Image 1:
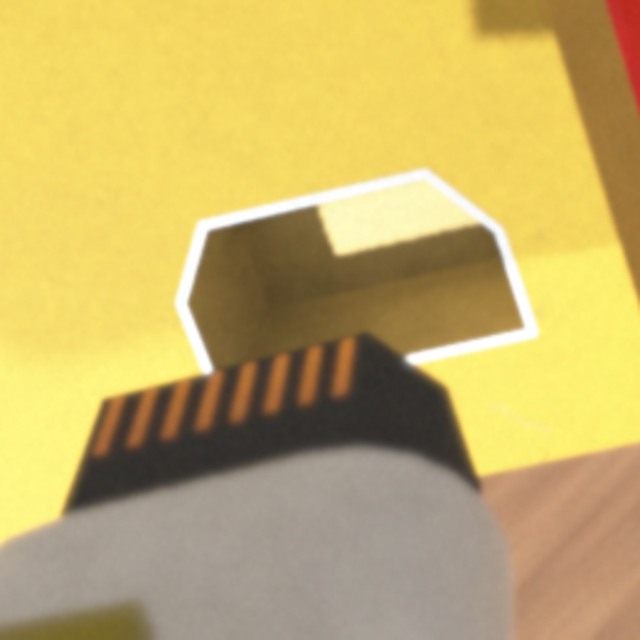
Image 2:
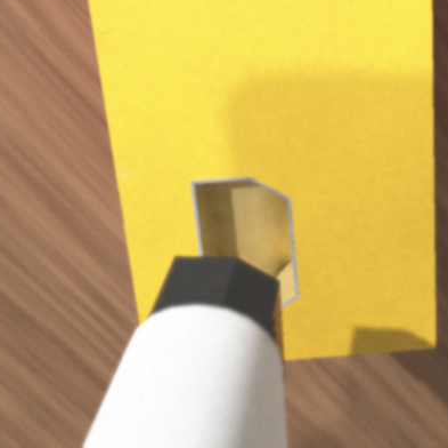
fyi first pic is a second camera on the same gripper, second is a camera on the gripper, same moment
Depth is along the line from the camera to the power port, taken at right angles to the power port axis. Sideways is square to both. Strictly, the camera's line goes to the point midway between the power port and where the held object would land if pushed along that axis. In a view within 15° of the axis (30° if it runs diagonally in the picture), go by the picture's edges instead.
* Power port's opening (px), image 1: (344, 284)
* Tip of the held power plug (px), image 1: (269, 445)
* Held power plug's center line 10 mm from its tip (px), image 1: (230, 631)
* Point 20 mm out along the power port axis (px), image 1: (214, 560)
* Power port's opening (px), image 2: (247, 251)
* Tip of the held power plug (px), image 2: (234, 327)
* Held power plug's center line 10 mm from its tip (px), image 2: (207, 420)
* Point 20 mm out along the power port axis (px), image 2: (223, 380)
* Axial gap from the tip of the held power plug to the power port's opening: 13.0 mm
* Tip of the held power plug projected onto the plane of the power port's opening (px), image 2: (247, 252)
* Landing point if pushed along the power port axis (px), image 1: (345, 283)
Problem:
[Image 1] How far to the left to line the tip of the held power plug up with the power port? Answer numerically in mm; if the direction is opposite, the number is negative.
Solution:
0.0
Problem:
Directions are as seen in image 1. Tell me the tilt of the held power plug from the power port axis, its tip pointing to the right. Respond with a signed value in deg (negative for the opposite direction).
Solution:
-9
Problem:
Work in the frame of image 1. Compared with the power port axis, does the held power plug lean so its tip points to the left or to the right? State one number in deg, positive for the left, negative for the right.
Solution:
9
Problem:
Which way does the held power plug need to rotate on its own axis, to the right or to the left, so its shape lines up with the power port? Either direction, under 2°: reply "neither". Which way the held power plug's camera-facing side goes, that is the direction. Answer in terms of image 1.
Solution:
Left
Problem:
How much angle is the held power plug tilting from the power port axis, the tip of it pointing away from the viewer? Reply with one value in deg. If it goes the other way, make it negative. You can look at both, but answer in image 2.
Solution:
-8
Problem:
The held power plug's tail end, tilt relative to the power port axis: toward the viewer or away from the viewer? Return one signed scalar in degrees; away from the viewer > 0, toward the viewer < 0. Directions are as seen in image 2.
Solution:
8
